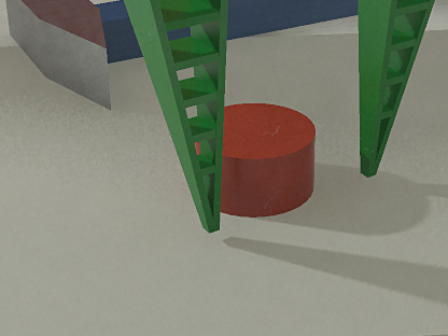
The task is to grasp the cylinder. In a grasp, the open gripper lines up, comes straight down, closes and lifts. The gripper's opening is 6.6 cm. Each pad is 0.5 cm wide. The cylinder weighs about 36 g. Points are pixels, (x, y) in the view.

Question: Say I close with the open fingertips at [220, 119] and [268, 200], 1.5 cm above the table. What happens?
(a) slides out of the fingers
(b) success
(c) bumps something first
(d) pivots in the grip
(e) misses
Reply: b
